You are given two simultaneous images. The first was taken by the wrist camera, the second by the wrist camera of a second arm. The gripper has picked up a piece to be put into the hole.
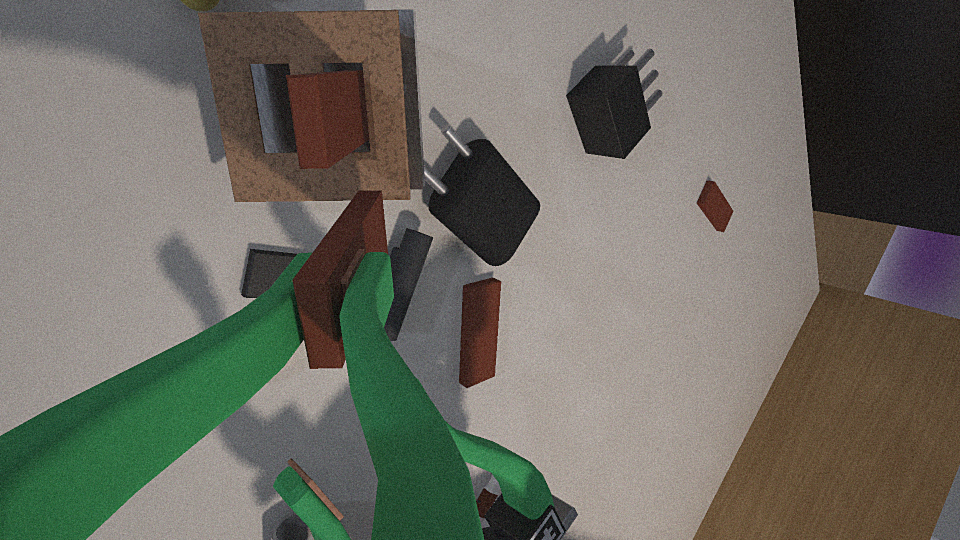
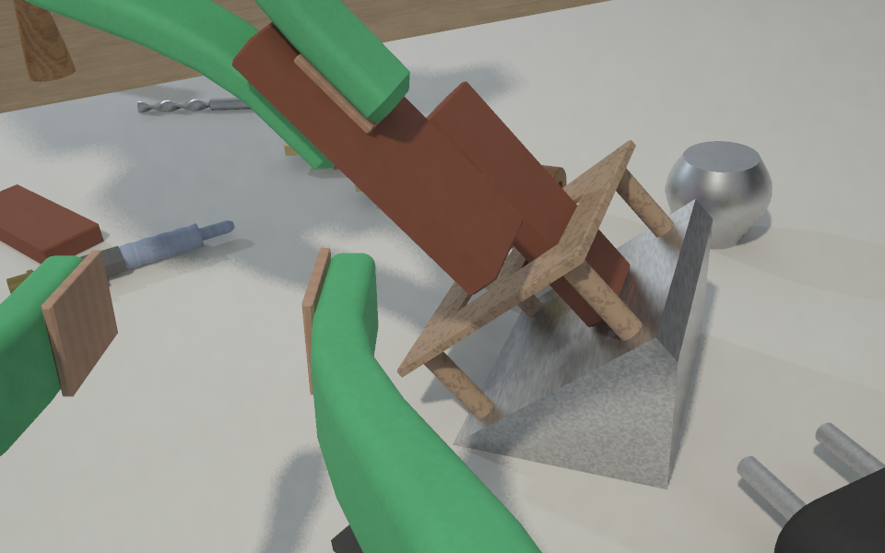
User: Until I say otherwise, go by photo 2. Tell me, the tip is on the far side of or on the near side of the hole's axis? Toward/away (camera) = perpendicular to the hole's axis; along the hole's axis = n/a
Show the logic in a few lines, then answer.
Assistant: Photo 2: tip at [499, 257], hole at [485, 271]
Photo 1: tip at [374, 223], hole at [274, 110]
Let g be the gap along the axis, d the offset away from photo 2's camera, and s the offset to the right in photo 2
s ≈ 4.0 mm
In photo 2 it looks 0.3 mm out along the axis: 0.98 g + 0.2 d = 0.3
In photo 1 it looks 35.3 mm across the axis (down is positive): -0.92 d - 0.4 s = 35.3
Solving: g = 8.5 mm, d = -40.1 mm
So: near side

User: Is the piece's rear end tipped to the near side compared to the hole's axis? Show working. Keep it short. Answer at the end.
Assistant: If it were straight, the piece would be seen about 78° from end-on
It's seen about 76° from end-on
Its rear end leans 78 - 76 = 2° to the near side, so its tip points to the far side
So: yes

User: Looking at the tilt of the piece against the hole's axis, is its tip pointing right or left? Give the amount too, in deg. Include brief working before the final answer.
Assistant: Tip at [499, 257]
50 mm back along its center line: [291, 50]
If it were straight, that would be at [301, 43]
The difference has a component of 12.4 px left
At about 6.01 px/mm, that's 12.4 / 6.01 = 2.1 mm
Its rear end leans asin(2.1 / 50) = 2° that way, so its tip points right
So: 2 deg right
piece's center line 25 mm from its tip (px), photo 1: [354, 260]
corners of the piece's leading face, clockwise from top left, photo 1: [361, 191], [380, 191], [386, 253], [368, 253]
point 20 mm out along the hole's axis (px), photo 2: [425, 207]
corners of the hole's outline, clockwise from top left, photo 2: [486, 256], [518, 233], [485, 289], [451, 312]
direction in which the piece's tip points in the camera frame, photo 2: [0.70, 0.68, 0.22]
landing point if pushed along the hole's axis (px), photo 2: [531, 291]
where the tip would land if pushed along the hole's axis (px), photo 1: [379, 214]
